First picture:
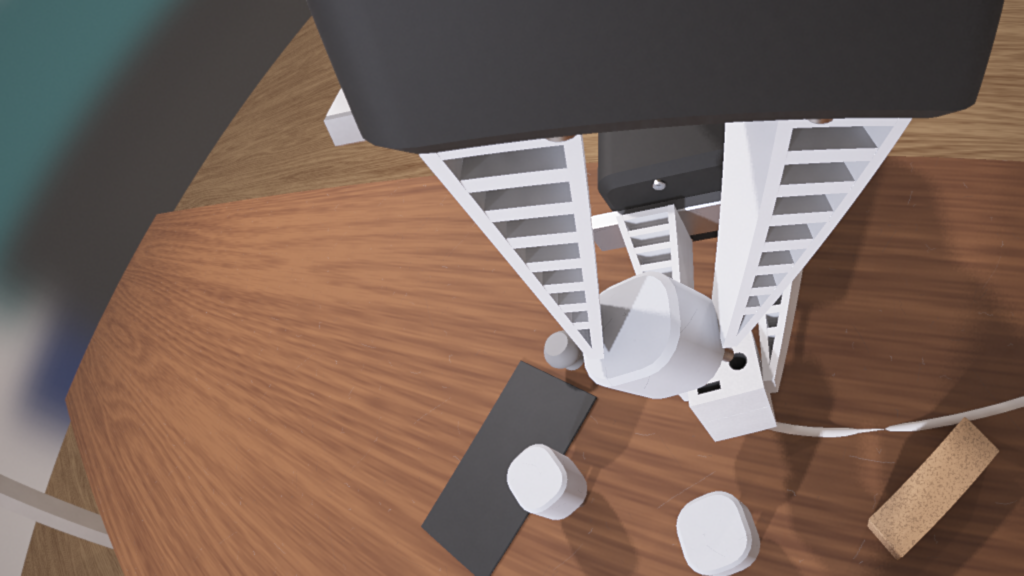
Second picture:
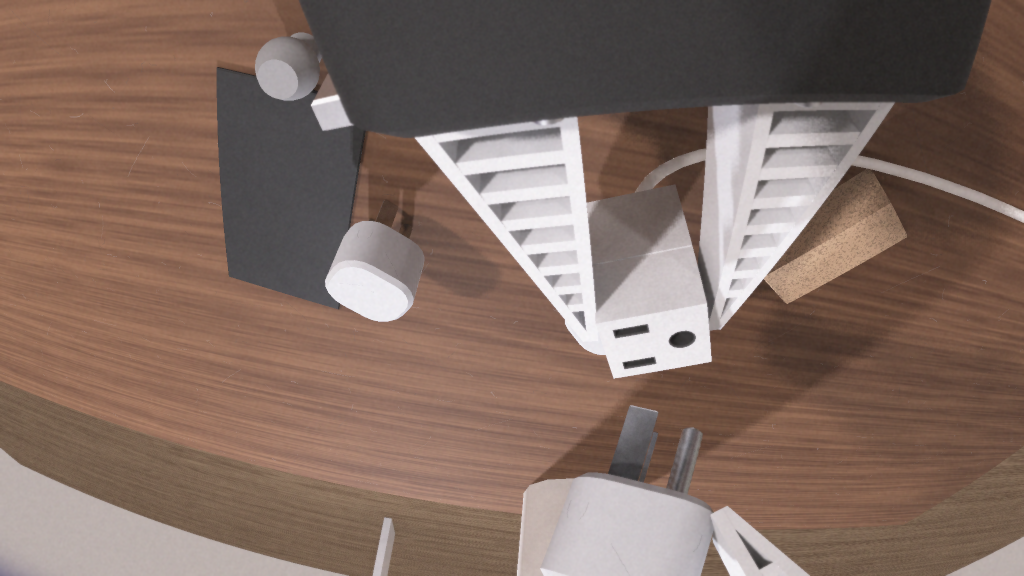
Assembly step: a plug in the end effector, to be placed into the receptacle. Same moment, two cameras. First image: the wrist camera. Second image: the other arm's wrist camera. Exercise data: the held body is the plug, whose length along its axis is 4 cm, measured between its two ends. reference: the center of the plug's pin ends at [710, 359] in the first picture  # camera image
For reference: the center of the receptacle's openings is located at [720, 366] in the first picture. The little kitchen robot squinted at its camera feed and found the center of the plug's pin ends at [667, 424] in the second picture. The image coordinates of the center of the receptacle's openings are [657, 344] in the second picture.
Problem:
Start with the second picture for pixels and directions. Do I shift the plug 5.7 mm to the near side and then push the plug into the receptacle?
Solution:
Not yet. Swing the plug's back end 20.9 degrees right and 6.4 degrees to the near side, pivoting on its tip. Roll it 6.8 degrees counterclockwise, as seen from its back end. Then make that move, and push it straight in.
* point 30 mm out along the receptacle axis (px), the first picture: [699, 324]
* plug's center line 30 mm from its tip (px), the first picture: [648, 336]
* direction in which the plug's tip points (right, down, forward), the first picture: [0.78, 0.29, 0.56]
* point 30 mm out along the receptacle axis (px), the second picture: [672, 462]
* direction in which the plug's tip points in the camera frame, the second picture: [0.36, -0.80, 0.47]
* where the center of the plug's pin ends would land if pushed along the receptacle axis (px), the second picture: [658, 358]
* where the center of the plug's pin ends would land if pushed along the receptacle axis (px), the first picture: [722, 382]
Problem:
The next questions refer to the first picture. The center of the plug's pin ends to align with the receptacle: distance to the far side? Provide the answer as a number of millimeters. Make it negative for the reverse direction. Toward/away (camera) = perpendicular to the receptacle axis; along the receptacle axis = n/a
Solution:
5.4
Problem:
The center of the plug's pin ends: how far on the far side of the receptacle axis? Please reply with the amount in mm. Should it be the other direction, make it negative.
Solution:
-5.4
